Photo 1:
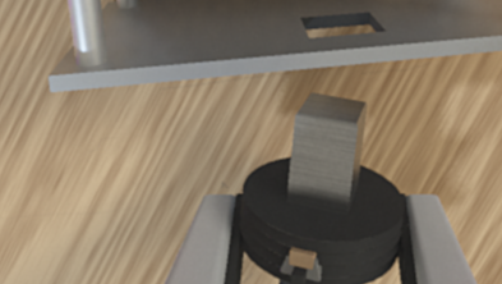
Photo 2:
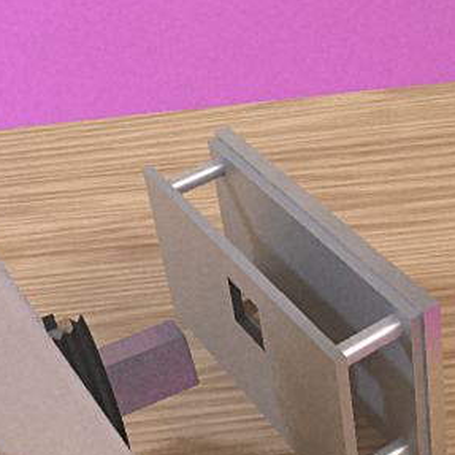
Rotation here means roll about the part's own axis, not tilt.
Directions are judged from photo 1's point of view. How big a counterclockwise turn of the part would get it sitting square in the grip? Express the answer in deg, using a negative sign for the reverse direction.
13
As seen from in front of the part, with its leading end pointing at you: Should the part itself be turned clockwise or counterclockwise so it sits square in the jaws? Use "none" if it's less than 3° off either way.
counterclockwise
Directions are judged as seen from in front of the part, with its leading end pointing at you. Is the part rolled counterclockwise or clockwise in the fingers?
clockwise
